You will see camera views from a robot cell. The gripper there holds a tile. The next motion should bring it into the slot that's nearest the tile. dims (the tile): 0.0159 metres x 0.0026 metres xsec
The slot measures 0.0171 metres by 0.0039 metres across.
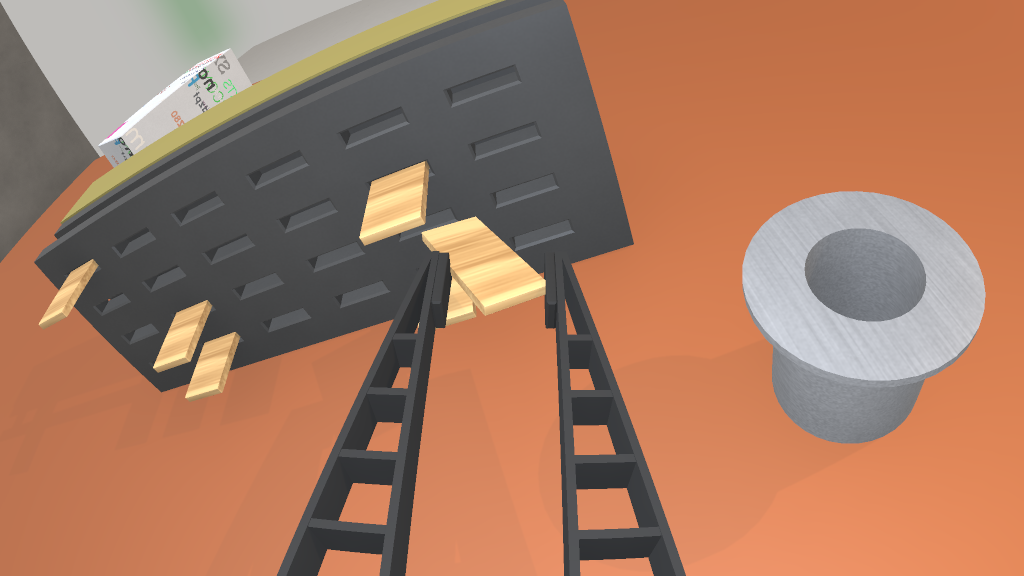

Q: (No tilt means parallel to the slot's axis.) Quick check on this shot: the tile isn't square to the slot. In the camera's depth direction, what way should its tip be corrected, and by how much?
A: Toward the camera, 12°
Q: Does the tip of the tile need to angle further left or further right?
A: Further right
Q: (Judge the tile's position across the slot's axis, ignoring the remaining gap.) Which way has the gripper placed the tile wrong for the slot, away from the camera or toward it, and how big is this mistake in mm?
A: Toward the camera, 2.6 mm.
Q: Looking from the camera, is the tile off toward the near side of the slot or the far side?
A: Near side
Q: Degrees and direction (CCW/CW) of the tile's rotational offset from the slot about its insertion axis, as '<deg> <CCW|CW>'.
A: 18 CW
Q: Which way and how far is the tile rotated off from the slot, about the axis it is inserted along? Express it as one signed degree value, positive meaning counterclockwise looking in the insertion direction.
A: -18°
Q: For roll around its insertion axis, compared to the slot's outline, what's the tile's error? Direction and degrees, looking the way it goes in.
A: Clockwise 18°
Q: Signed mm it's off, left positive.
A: -6.8 mm
